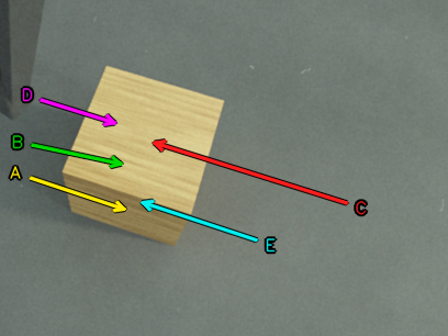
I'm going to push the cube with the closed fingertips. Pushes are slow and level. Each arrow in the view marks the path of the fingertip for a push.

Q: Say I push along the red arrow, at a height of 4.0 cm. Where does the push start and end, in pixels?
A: From (346, 203) to (154, 143)

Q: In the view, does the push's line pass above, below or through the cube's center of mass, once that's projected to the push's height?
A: Through it

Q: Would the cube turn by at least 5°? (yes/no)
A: no
